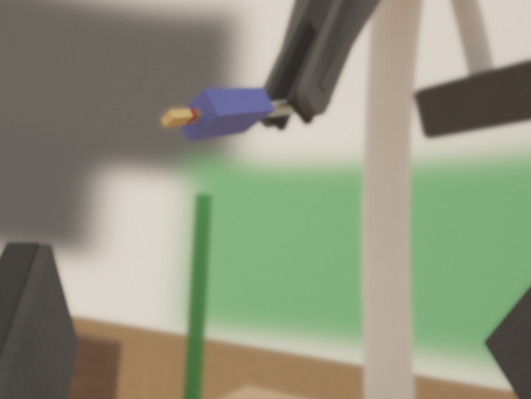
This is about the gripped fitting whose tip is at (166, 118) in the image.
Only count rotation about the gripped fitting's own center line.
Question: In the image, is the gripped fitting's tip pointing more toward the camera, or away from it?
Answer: Toward
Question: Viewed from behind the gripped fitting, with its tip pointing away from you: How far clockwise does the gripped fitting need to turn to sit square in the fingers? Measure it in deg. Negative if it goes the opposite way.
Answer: -18
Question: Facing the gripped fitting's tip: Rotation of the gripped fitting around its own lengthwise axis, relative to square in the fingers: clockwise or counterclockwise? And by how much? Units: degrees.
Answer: Counterclockwise, 18 deg
